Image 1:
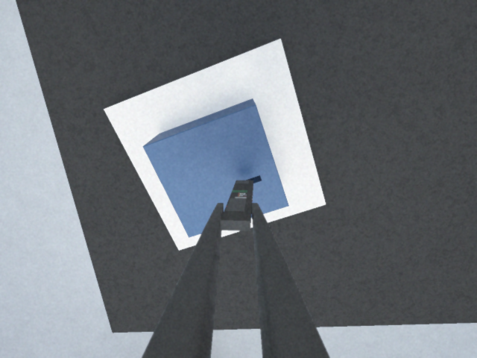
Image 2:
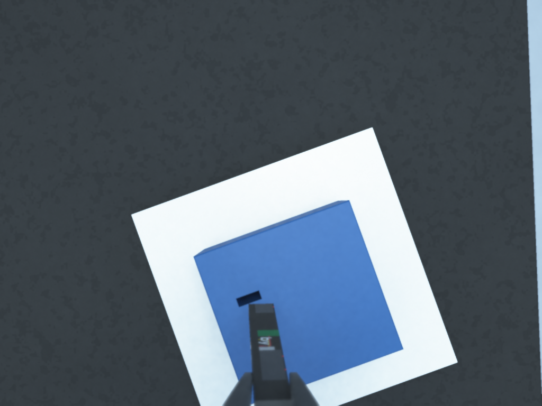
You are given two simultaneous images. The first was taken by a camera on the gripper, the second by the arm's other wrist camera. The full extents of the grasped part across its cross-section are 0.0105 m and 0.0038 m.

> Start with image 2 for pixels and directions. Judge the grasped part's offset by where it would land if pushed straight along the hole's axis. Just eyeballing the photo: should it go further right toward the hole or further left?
It should go further left.
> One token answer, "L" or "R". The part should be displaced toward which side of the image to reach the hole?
L
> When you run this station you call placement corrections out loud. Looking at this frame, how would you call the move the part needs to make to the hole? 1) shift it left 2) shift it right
1
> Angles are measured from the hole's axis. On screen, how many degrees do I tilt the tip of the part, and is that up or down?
10°, down
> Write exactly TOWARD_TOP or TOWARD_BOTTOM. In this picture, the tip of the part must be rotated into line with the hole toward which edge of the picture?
TOWARD_BOTTOM
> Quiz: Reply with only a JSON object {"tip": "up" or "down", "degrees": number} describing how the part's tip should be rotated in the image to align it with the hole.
{"tip": "down", "degrees": 10}
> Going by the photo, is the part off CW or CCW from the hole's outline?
It's off 20° CW.
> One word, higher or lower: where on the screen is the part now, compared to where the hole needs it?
lower
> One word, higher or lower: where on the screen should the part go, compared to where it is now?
higher
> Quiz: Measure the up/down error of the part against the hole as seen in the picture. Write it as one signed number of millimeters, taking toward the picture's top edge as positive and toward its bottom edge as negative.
-2.0 mm
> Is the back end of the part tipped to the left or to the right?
right
